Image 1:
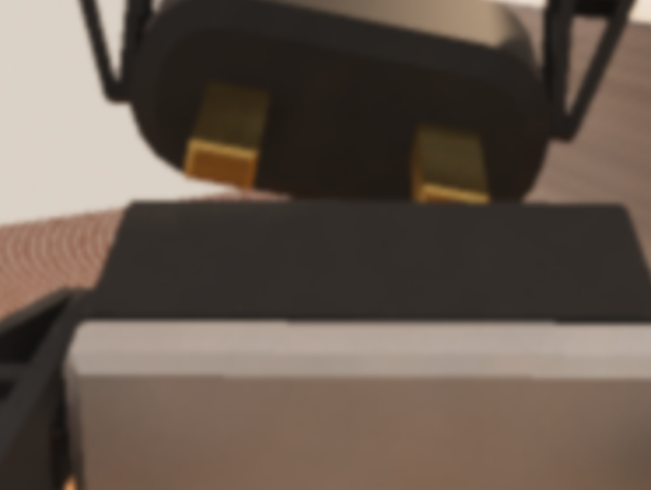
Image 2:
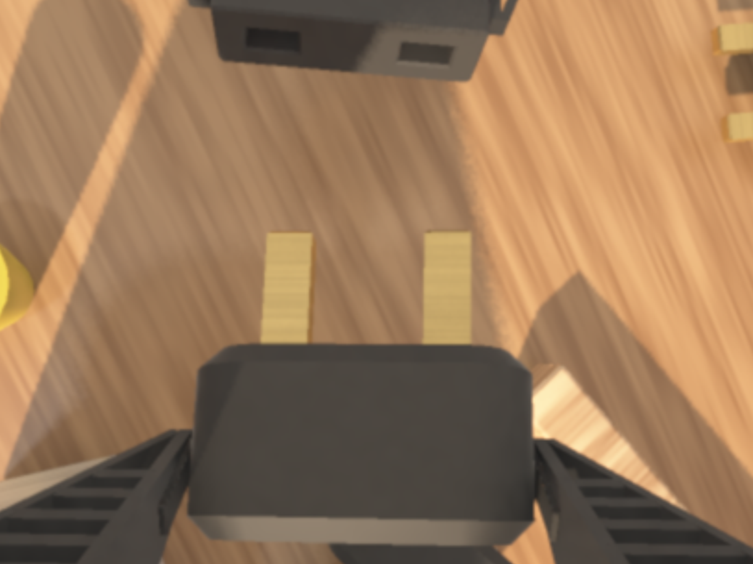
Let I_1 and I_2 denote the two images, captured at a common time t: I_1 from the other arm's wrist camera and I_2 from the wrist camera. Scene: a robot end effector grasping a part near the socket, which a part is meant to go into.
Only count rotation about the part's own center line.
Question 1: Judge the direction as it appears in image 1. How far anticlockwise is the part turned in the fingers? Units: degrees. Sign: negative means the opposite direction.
-7

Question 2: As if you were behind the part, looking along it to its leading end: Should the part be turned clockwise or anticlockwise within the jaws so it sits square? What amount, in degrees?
7° clockwise
